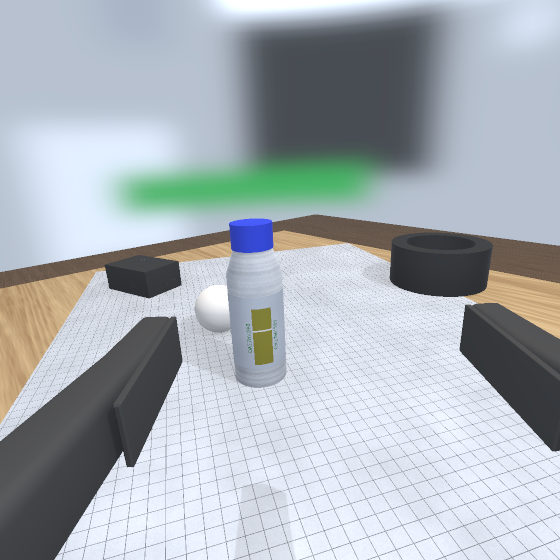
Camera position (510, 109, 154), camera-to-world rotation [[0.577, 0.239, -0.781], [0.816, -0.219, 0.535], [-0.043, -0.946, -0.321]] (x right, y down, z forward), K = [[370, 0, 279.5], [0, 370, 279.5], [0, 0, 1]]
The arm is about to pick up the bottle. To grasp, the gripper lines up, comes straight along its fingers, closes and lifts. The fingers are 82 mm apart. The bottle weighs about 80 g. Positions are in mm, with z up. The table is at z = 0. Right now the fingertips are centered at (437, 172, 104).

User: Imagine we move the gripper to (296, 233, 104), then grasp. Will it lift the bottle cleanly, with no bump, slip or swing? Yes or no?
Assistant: Yes

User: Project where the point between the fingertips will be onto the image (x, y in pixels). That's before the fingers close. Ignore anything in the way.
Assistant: (249, 233)

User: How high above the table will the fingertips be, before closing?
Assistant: 104 mm

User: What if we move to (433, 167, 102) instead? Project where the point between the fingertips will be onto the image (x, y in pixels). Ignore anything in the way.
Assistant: (298, 339)

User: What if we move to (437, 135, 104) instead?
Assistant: (201, 379)

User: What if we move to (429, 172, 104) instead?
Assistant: (304, 325)

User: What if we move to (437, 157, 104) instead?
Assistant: (277, 348)
